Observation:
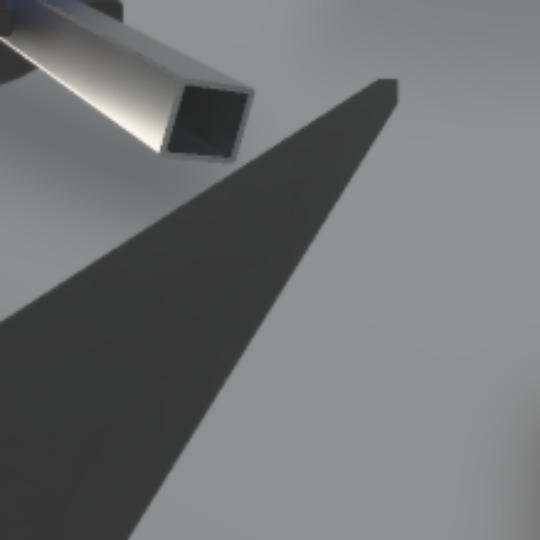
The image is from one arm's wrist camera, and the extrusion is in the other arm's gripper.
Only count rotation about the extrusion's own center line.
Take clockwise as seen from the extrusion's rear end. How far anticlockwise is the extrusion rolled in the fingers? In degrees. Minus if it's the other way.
16

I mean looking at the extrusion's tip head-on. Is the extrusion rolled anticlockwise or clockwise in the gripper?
clockwise
